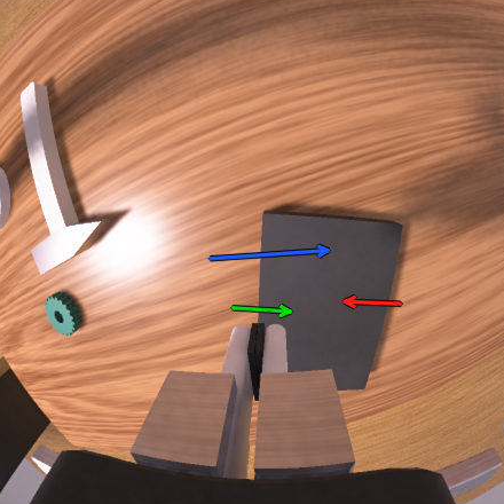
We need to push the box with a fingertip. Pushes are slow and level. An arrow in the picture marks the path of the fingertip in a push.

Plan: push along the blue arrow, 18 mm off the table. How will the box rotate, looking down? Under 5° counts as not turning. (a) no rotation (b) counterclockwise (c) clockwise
c
